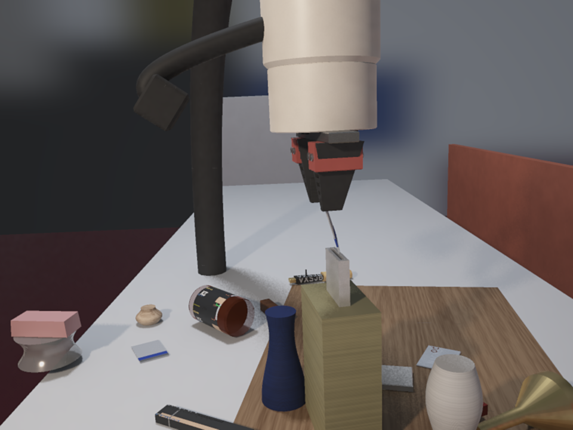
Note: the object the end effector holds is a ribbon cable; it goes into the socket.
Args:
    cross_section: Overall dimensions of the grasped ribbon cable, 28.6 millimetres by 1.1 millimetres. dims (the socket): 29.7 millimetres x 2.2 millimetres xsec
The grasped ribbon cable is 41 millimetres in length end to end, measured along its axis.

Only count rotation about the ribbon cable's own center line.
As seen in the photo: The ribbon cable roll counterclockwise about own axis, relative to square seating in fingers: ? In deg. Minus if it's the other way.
-13
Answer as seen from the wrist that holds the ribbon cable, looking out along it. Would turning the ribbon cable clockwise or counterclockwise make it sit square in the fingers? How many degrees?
counterclockwise, 13°
